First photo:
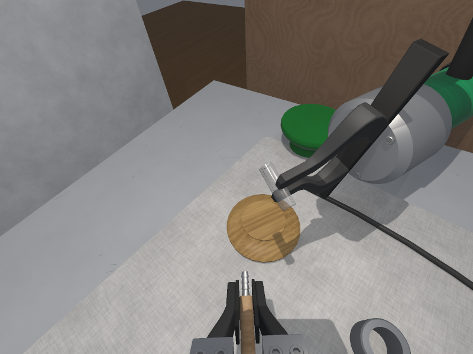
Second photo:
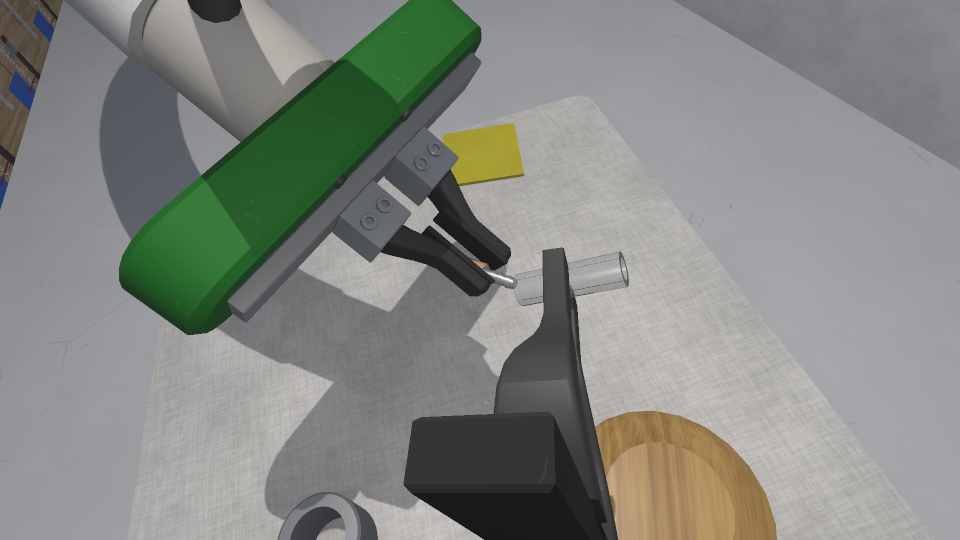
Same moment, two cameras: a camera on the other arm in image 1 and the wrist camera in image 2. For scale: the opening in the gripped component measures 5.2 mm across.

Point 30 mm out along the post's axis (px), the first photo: [242, 225]
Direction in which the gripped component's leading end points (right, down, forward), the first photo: [0.45, 0.86, -0.25]
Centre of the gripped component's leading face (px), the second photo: [519, 290]
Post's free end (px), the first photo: [244, 271]
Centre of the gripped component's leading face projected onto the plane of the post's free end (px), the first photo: [297, 257]
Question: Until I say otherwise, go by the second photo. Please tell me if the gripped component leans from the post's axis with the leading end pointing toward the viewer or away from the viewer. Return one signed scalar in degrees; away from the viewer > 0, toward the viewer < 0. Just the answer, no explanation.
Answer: 0
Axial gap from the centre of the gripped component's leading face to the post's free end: 25 mm
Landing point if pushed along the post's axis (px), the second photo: [441, 262]
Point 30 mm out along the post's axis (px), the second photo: [592, 311]
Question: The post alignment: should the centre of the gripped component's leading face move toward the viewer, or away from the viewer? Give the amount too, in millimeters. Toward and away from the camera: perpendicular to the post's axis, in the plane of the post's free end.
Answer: 48 mm away
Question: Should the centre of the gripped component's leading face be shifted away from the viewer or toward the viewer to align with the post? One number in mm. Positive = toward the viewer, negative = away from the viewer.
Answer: -48
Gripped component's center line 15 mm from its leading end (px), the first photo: [275, 183]
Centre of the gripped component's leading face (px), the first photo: [289, 207]
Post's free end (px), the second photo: [515, 284]
